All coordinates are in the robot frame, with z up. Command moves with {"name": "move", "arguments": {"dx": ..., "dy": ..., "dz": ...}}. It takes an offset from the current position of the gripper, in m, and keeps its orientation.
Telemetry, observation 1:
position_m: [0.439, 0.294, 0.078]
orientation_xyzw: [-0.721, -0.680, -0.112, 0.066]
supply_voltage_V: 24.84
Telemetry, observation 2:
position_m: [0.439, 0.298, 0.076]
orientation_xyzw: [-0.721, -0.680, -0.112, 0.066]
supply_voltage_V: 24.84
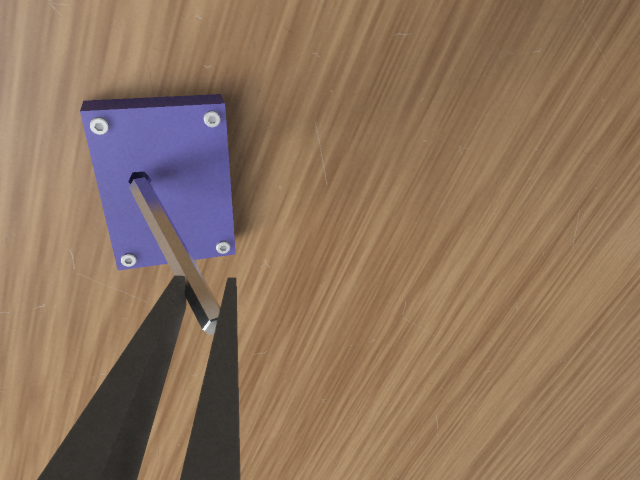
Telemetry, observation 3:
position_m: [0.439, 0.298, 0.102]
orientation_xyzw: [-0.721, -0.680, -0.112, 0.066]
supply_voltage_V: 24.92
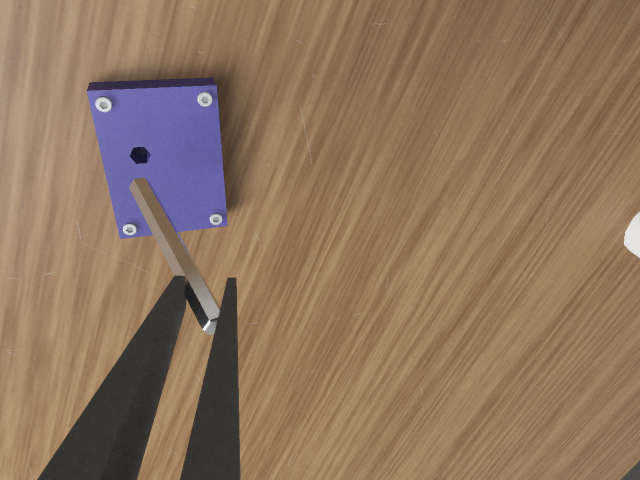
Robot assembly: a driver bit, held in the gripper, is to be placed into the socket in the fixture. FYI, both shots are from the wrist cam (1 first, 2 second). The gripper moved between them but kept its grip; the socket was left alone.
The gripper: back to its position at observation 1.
{"name": "move", "arguments": {"dx": 0.000, "dy": -0.004, "dz": -0.024}}
